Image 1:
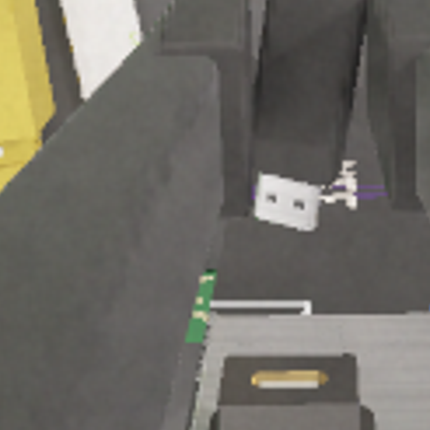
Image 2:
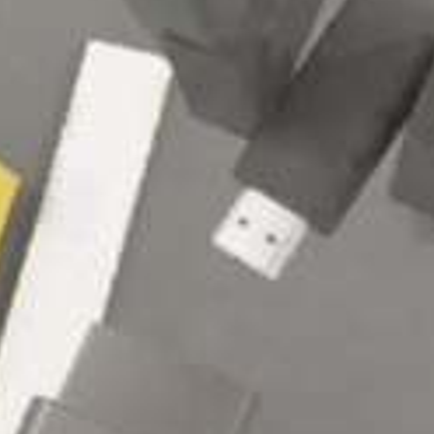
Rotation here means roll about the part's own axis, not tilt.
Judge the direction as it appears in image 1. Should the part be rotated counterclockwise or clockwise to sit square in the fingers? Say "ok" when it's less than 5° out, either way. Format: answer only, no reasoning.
counterclockwise
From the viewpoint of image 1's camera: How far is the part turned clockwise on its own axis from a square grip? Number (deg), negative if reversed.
16
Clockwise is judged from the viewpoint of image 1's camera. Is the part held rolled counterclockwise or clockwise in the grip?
clockwise
